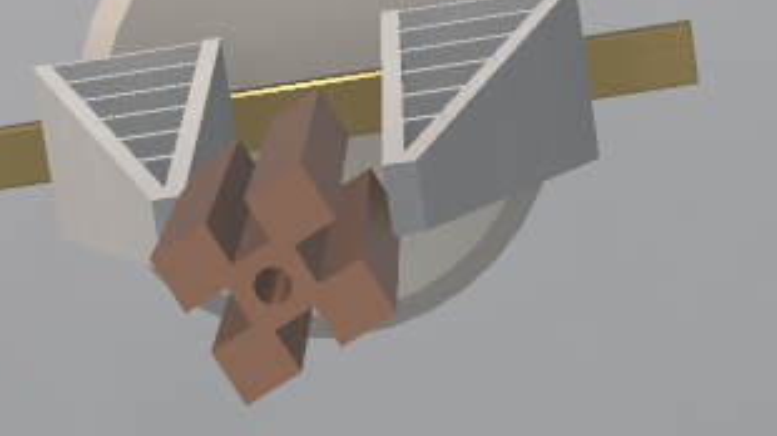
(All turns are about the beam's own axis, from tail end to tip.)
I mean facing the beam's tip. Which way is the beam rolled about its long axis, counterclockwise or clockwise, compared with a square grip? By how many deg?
Counterclockwise, 24°
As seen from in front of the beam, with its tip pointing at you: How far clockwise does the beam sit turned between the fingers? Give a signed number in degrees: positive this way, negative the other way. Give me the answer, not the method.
-24
